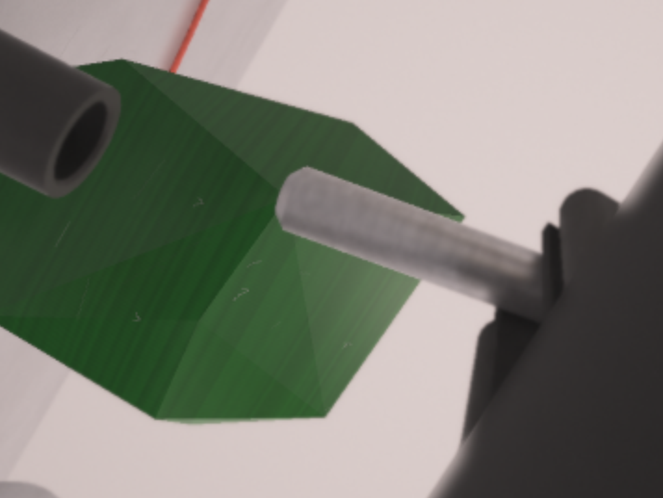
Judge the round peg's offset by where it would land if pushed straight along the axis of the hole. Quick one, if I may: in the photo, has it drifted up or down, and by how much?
Up, 5.1 mm
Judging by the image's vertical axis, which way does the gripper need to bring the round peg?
Down
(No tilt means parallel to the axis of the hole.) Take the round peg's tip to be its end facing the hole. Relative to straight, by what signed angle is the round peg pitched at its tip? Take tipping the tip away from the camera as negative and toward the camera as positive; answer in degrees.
-5°
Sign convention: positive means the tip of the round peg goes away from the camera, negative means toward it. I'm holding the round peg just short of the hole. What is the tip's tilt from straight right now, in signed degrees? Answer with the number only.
5
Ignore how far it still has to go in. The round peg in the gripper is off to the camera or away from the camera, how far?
Away from the camera, 22.5 mm.
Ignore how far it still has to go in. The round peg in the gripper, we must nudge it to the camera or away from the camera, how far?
To the camera, 22.5 mm.
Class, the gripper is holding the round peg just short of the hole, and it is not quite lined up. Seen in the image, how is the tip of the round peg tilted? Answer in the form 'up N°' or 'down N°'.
down 7°
